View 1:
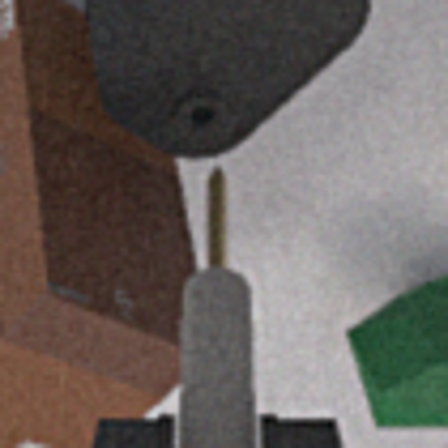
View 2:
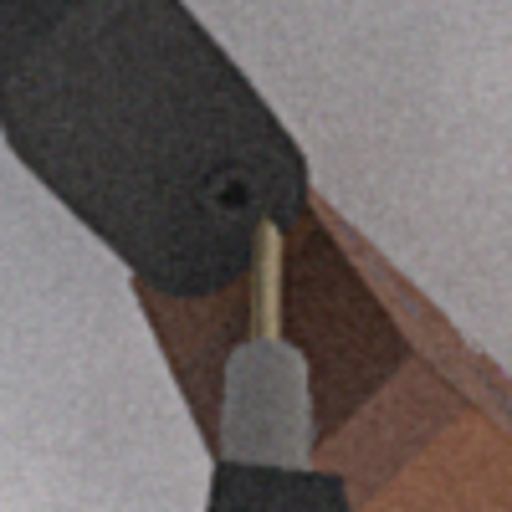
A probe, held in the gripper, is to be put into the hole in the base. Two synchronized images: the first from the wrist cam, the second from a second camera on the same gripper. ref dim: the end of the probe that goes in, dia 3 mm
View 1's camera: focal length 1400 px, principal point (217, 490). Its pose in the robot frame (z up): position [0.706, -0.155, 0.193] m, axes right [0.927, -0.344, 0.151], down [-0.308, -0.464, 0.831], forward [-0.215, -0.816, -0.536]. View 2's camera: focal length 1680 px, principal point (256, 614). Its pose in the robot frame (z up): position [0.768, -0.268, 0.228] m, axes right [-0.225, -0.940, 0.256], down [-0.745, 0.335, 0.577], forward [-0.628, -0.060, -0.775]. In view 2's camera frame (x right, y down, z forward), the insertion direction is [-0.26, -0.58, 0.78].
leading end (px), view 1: (217, 165)
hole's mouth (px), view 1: (201, 119)
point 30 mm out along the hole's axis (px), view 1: (233, 272)
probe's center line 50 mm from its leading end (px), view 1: (217, 386)
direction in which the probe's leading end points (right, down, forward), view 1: [0.00, -0.69, 0.73]
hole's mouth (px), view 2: (236, 198)
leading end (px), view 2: (265, 217)
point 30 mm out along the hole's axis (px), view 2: (304, 304)
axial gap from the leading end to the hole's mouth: 9 mm
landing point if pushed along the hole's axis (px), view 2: (247, 190)
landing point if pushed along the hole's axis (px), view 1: (208, 124)
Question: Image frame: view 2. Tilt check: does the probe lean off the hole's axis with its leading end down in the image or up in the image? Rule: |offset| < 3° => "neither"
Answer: up
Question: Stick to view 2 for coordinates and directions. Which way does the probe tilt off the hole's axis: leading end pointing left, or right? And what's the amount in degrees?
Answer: right, 15°
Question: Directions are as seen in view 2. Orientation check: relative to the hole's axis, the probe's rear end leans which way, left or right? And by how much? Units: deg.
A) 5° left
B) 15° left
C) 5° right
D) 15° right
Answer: B
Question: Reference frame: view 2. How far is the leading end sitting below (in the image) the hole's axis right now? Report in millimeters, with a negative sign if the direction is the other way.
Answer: -1
